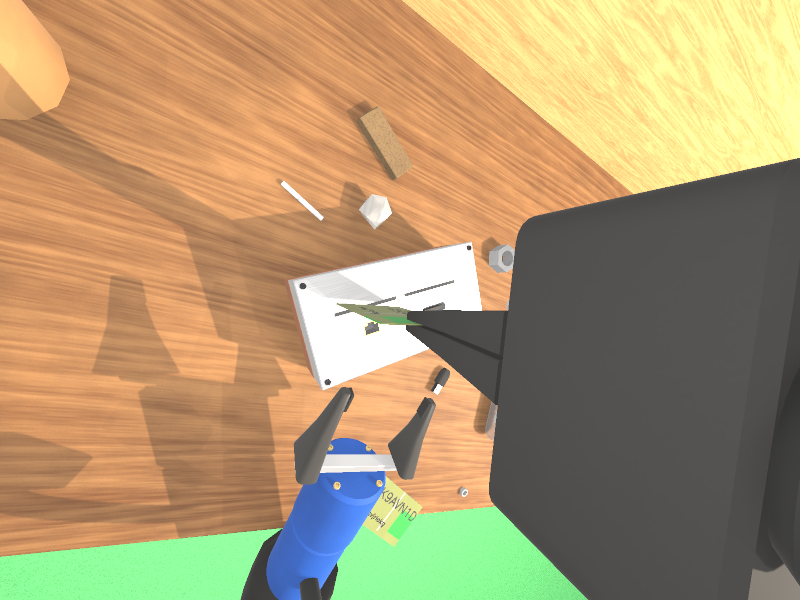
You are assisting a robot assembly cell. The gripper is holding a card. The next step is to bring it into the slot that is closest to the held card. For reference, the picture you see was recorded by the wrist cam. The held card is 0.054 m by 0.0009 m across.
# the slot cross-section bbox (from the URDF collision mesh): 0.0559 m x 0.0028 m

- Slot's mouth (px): (366, 306)
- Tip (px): (368, 305)
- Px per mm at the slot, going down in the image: 1.2
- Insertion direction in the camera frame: [-0.45, -0.07, 0.89]
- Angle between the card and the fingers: 3 degrees
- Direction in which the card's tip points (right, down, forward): [-0.46, -0.11, 0.88]
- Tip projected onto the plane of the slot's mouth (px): (366, 304)

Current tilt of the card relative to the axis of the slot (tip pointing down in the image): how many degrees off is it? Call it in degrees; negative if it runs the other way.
-2

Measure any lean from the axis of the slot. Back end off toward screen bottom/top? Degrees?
Toward screen bottom, 2°

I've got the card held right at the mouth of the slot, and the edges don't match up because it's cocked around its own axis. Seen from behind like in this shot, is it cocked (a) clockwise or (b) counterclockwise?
a

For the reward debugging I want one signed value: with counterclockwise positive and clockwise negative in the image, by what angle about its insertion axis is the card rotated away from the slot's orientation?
-18°

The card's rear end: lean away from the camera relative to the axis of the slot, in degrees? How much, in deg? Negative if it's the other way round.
+1
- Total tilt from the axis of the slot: 2 degrees
